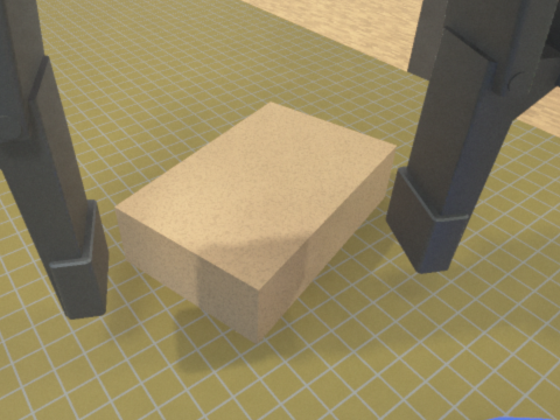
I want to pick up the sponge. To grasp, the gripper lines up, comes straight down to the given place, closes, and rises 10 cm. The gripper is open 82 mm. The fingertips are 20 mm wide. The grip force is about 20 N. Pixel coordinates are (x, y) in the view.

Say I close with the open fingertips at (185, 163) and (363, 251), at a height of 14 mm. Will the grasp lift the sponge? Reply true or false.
true
